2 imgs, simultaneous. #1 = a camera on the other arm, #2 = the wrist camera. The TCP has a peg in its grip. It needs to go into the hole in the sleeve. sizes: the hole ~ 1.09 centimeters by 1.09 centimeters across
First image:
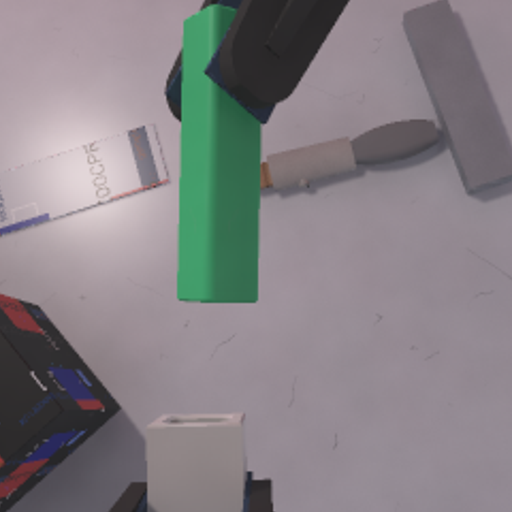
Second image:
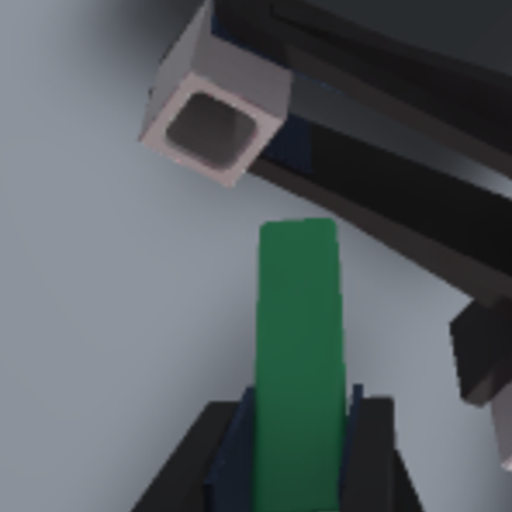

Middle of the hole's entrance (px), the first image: (198, 418)
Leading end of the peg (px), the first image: (216, 301)
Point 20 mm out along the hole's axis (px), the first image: (196, 307)
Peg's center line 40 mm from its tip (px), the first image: (222, 55)
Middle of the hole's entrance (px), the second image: (210, 131)
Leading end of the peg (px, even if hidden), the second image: (300, 246)
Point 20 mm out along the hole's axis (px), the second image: (189, 222)
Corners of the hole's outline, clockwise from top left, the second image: (196, 89), (261, 124), (224, 171), (160, 138)
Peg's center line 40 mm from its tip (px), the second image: (302, 496)
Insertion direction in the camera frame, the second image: [0.01, -0.57, 0.82]
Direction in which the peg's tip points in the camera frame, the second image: [-0.07, -0.56, 0.83]
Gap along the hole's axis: 20 mm
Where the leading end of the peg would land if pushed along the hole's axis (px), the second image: (310, 153)
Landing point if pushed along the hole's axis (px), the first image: (220, 427)
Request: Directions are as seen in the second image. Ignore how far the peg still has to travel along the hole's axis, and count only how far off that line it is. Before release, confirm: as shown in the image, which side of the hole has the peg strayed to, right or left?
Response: Right
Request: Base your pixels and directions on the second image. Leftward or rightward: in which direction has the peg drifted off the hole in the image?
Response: Rightward
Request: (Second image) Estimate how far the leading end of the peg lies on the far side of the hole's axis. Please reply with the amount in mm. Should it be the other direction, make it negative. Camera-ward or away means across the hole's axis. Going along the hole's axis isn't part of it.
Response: 1
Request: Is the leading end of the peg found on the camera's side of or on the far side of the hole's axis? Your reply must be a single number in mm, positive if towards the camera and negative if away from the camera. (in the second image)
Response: -1
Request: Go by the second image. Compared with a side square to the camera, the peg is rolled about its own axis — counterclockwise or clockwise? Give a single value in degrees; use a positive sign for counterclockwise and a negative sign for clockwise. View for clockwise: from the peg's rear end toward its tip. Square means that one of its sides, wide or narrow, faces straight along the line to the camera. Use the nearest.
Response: 4
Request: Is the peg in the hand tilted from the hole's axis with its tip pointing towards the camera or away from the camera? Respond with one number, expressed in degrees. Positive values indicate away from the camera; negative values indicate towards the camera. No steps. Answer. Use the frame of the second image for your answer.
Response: 1
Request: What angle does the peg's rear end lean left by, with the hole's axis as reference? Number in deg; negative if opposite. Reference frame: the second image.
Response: -5
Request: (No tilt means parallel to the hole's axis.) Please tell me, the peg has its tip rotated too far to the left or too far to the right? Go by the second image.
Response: Too far to the left.
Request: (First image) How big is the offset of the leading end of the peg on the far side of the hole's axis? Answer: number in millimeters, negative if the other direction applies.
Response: -15
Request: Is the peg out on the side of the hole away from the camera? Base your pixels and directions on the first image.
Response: No
